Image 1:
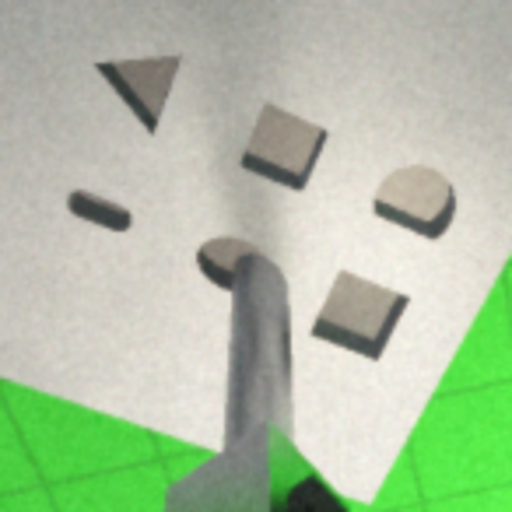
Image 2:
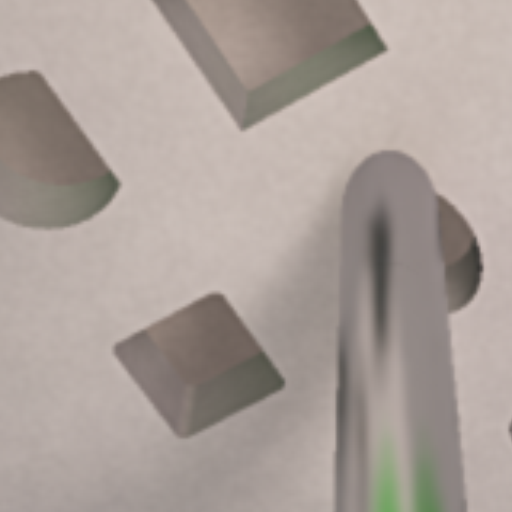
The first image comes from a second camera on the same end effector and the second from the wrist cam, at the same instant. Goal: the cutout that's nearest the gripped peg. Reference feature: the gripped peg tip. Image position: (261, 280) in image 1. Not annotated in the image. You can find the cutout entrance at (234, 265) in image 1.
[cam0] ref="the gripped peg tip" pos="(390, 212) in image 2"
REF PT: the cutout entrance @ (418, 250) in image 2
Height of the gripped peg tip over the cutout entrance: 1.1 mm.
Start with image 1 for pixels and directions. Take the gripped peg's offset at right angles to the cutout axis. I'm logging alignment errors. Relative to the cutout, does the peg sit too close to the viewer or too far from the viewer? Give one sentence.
It sits too far from the viewer.
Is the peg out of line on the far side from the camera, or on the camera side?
On the far side from the camera, 1 mm.
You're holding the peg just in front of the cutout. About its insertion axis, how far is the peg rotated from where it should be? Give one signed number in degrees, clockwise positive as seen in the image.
+29°
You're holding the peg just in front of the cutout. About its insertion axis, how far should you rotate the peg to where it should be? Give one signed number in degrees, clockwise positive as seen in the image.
-29°
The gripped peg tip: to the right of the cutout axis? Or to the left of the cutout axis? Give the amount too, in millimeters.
4 mm right
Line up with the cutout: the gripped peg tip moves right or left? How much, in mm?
4 mm left
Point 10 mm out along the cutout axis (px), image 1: (233, 297)
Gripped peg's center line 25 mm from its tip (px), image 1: (260, 368)
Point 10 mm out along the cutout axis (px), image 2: (423, 325)
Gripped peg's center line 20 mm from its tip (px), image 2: (395, 372)
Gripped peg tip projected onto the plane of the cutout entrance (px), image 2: (389, 204)
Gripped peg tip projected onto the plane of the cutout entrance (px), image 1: (261, 277)
